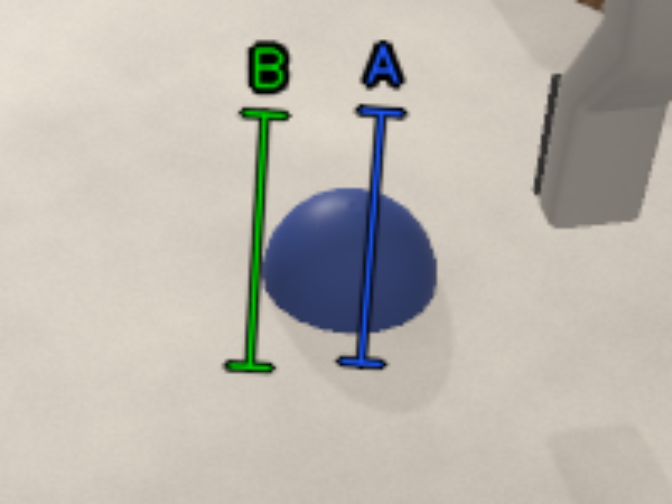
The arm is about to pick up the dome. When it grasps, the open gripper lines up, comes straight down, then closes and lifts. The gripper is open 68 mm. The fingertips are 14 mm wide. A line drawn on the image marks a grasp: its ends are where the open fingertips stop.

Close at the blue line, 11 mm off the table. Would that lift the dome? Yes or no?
No
